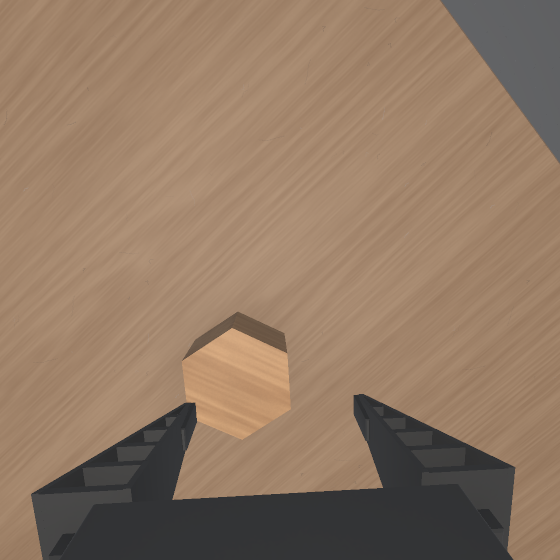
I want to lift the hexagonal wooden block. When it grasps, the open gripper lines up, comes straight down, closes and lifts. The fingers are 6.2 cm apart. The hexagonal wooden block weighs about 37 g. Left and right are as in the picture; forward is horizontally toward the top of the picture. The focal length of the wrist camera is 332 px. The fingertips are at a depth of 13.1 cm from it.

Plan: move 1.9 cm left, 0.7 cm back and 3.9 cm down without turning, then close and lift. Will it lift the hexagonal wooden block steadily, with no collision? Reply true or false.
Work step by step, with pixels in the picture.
Open fingertips: [176, 382] and [297, 376]
Their height above the table: 1.7 cm
Way in: clear.
The fingers overlap it by 1.3 cm from their tips.
Width at the pads: 4.8 cm
Once gripped, the pads press on it head-on.
Weight: about 37 g
Center of mass: [239, 372], 0.3 cm horizontally from the middle of where it's gripped
The pads can hold that.
Answer: true
